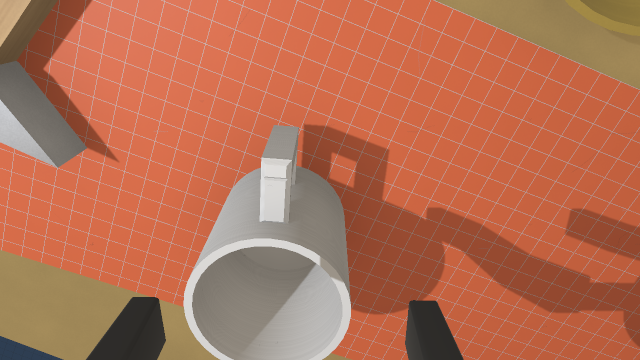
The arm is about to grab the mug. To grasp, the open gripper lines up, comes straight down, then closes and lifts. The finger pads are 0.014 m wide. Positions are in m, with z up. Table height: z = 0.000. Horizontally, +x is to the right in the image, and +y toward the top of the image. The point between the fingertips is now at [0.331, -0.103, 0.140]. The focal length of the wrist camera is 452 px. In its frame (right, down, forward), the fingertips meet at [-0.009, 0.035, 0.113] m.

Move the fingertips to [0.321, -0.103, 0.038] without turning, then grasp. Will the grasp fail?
No.

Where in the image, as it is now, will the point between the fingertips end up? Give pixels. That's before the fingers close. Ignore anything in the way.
[281, 169]

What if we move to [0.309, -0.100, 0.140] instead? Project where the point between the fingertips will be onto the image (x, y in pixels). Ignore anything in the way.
[192, 313]

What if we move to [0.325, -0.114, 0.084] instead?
[282, 244]
